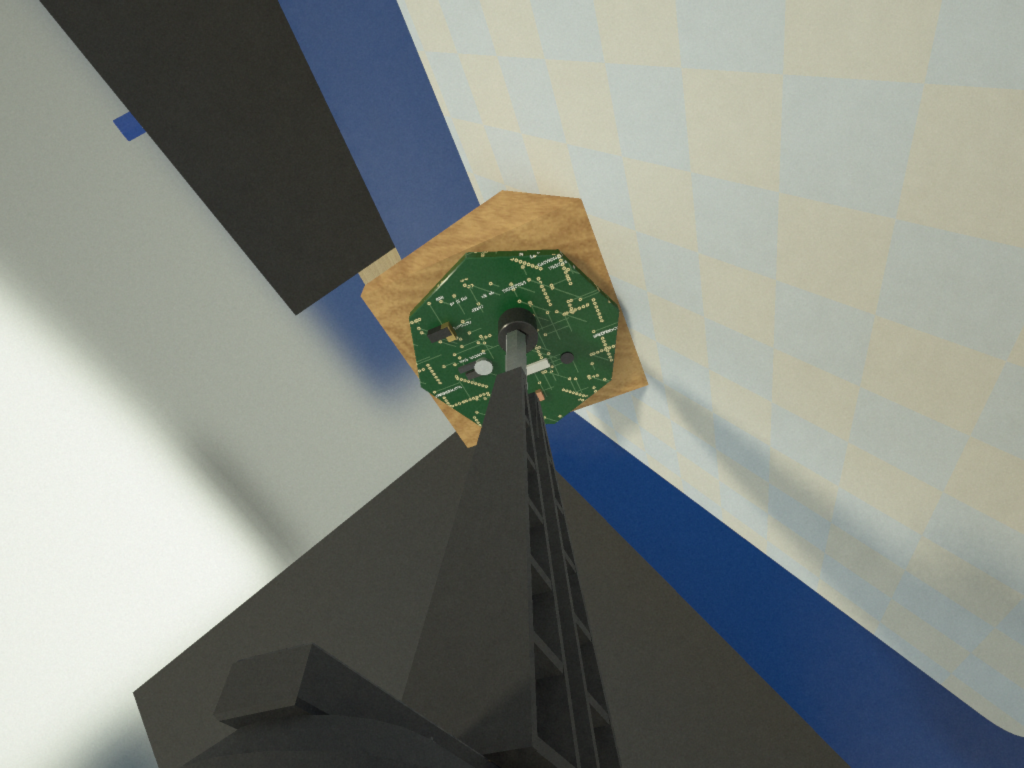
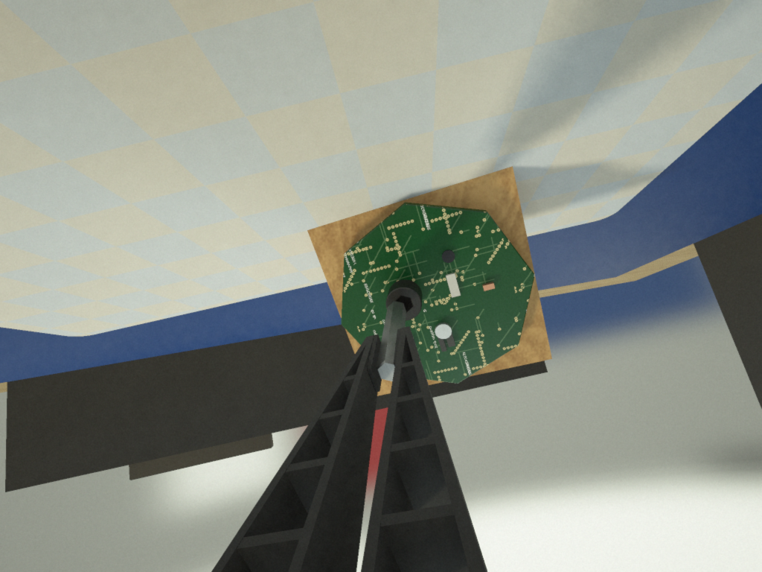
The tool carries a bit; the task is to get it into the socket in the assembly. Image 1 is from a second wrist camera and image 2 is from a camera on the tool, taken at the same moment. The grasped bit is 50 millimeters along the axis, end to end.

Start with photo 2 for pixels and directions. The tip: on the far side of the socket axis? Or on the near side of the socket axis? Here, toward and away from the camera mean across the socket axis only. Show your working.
Photo 2: tip at (396, 308), socket at (403, 304)
Photo 1: tip at (515, 337), socket at (518, 338)
Let g be the gap along the axis, d the offset away from photo 2's camera, and s the offset to the right in photo 2
s ≈ -2.6 mm
In photo 2 it looks 2.3 mm out along the axis: 0.38 g + 0.92 d + 0.02 s = 2.3
In photo 1 it looks -0.5 mm out along the axis: 0.54 g - 0.09 d + 0.84 s = -0.5
Solving: g = 3.3 mm, d = 1.2 mm
Answer: Far side
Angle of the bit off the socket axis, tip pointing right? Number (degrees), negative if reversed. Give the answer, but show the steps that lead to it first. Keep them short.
Tip at (396, 308)
30 mm back along its center line: (392, 342)
If it were straight, that would be at (390, 340)
The difference has a component of 2.2 px right
At about 2.7 px/mm, that's 2.2 / 2.7 = 0.8 mm
Its back end leans asin(0.8 / 30) = 2° that way, so its tip points left
Answer: -2
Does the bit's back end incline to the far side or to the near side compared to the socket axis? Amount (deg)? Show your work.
If it were straight, the bit would be seen about 23° from end-on
It's seen about 25° from end-on
Its back end leans 25 - 23 = 2° to the far side, so its tip points to the near side
Answer: Far side, 2°
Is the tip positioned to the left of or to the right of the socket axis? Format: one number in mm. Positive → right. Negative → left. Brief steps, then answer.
Tip at (396, 308), socket at (403, 304)
Gap along the axis ≈ 3.3 mm
Pushed straight in, it lands at (397, 306)
Its miss has a component of 5.8 px left
Scale that way ≈ 2.24 px/mm
Offset = 5.8 / 2.24 = 2.6 mm
Answer: -2.6
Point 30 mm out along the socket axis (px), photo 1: (520, 384)
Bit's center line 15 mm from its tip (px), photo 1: (515, 360)
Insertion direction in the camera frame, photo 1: [-0.04, -0.63, 0.78]
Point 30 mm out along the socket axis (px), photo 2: (398, 334)
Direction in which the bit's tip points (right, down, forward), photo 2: [0.08, -0.38, 0.92]
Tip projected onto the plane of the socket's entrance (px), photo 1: (515, 333)
